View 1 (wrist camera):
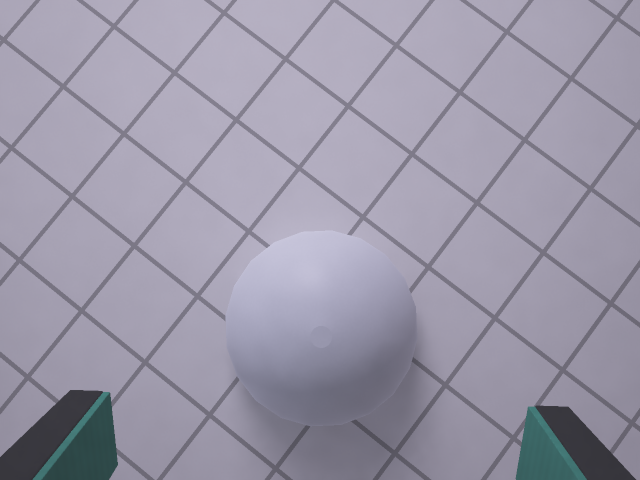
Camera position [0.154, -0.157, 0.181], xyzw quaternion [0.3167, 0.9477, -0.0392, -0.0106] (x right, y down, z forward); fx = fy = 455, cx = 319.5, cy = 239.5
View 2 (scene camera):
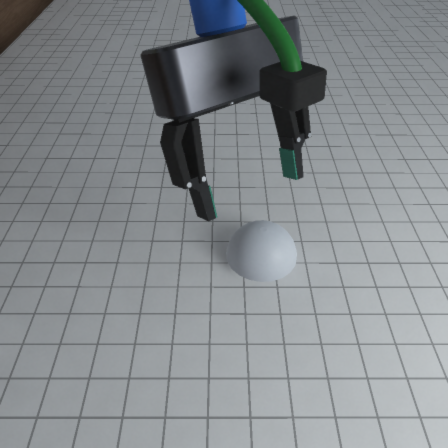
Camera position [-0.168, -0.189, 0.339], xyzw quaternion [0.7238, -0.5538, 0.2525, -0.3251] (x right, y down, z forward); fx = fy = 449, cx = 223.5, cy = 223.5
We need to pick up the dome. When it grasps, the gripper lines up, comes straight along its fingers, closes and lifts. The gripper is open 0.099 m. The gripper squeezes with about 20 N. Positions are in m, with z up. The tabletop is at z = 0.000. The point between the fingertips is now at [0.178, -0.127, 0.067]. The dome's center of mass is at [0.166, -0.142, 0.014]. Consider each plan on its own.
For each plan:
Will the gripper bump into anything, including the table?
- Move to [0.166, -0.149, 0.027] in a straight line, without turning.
No
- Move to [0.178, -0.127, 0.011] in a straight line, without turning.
No
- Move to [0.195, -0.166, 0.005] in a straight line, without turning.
Yes
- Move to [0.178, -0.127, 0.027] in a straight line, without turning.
No
